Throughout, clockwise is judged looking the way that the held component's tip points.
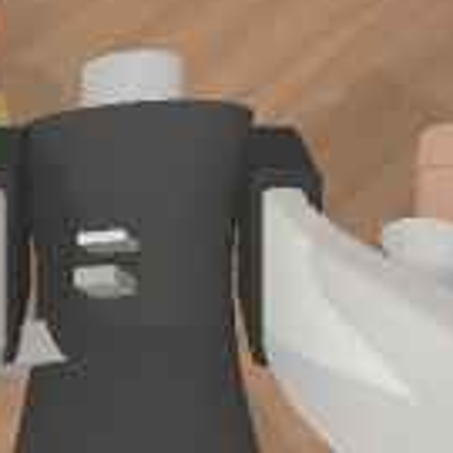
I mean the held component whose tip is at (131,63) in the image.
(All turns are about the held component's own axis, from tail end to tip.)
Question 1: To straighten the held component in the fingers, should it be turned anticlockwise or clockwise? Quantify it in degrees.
19° clockwise

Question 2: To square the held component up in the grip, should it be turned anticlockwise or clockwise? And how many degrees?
19° clockwise
